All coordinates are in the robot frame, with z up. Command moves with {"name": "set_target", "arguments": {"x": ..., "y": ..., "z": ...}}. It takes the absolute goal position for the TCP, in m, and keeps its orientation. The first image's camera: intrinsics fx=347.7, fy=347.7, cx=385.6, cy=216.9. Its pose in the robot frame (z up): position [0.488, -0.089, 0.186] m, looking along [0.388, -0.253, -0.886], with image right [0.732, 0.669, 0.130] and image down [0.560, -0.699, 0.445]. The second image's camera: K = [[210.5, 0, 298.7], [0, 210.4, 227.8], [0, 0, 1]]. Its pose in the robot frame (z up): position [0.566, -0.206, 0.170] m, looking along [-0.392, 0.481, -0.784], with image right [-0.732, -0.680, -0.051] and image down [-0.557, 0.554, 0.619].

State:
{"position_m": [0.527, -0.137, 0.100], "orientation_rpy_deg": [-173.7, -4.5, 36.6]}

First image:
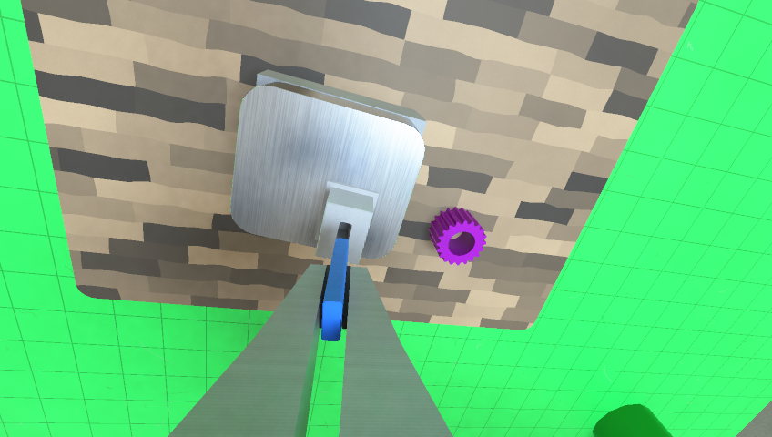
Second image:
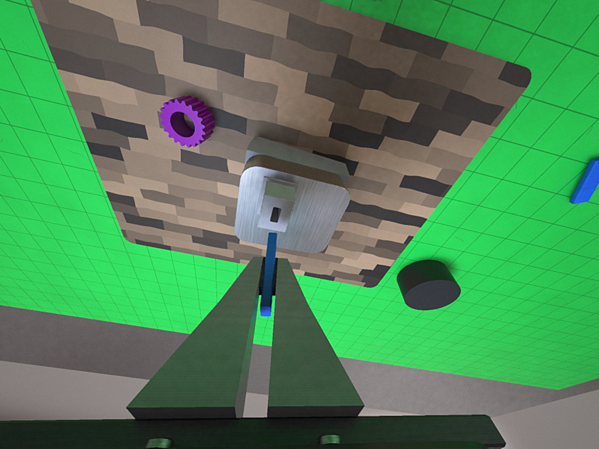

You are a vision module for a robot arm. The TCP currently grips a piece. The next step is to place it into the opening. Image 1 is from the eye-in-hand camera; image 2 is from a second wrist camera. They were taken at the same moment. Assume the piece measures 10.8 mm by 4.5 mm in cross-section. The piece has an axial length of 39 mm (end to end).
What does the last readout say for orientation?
[-173.7, -4.5, 36.6]
